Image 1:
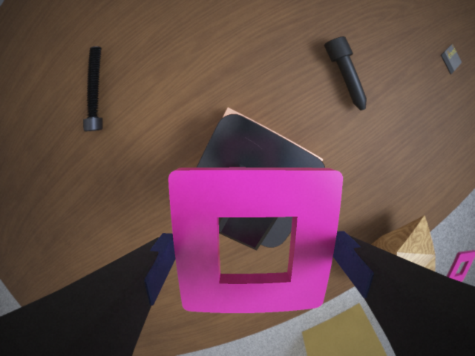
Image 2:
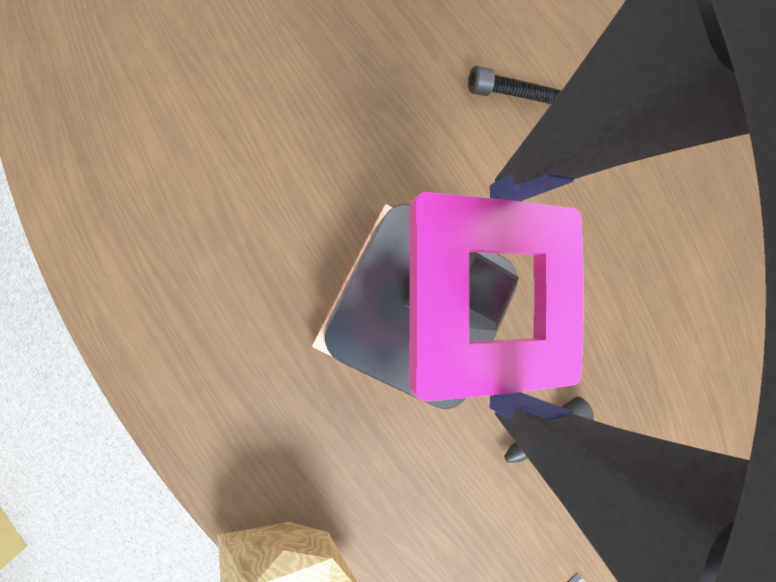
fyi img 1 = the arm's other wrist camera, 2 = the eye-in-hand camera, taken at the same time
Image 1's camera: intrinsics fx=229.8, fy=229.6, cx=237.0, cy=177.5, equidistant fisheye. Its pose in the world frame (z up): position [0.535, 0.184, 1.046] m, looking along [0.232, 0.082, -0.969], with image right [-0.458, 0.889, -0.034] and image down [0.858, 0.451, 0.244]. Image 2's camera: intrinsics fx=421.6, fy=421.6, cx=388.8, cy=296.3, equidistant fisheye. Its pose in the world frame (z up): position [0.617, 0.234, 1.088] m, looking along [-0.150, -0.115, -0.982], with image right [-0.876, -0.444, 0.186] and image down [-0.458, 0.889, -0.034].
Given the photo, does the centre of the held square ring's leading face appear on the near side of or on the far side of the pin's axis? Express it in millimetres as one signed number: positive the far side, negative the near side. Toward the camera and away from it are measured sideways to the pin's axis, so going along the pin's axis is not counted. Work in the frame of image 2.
-1.8
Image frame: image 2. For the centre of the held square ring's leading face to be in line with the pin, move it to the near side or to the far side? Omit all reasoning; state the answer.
far side
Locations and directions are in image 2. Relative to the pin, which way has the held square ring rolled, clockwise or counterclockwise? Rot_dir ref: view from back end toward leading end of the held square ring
counterclockwise
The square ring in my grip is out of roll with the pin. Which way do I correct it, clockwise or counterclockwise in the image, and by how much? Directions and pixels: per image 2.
Clockwise, by 27°.
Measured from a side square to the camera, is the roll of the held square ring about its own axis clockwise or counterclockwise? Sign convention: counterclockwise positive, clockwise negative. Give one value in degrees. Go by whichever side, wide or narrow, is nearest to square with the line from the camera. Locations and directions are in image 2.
0
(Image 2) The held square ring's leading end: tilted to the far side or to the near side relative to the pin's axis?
near side
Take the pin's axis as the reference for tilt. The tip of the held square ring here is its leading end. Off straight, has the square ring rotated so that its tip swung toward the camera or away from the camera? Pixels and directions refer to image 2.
Toward the camera
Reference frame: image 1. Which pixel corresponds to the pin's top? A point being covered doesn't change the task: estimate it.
[247, 225]
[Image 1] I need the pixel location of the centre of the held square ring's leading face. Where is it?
[255, 244]
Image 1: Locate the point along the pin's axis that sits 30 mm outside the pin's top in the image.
[247, 269]
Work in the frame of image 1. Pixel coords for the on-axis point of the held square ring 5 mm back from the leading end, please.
[256, 250]
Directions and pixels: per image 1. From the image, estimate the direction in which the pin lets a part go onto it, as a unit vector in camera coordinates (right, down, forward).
[0.03, -0.24, 0.97]
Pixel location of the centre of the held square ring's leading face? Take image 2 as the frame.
[498, 296]
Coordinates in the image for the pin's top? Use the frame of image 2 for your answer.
[486, 289]
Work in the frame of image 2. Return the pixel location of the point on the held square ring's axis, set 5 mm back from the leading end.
[506, 296]
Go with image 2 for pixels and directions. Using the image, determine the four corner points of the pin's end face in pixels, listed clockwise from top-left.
[475, 256], [515, 279], [496, 322], [454, 300]
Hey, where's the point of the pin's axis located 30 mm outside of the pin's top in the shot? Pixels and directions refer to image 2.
[532, 283]
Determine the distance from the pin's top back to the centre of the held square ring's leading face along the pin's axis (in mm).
12.5 mm
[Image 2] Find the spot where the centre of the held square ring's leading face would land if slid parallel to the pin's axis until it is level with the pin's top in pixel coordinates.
[481, 298]
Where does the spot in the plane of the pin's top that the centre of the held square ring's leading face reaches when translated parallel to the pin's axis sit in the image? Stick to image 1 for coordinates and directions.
[254, 228]
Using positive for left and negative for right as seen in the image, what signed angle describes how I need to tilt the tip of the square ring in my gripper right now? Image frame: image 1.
-2°
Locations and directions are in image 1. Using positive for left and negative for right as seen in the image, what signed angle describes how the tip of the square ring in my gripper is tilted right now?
2°
